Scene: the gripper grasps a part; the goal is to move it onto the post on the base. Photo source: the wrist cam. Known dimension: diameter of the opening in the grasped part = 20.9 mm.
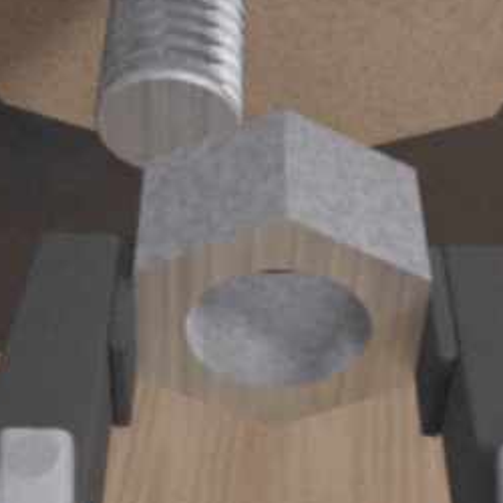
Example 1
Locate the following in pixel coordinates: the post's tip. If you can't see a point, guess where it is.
(168, 127)

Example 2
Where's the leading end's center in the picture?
(276, 217)

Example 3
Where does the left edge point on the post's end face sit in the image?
(98, 124)

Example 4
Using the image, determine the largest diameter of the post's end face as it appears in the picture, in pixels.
140

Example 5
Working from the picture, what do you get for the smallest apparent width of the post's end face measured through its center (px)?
94

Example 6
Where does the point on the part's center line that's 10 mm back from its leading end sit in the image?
(277, 281)

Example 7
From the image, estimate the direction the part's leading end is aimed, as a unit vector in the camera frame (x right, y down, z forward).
[0.01, -0.59, 0.81]

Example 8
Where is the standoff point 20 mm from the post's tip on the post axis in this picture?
(158, 255)

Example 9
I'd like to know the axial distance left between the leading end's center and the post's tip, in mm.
12

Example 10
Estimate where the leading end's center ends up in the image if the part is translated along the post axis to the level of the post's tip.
(276, 146)

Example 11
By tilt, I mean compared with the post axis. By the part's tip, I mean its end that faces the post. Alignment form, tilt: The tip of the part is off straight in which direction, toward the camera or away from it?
The tip is off straight by 5° away from the camera.

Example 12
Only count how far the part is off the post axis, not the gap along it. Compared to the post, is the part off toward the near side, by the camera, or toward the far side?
Toward the far side, 3 mm.
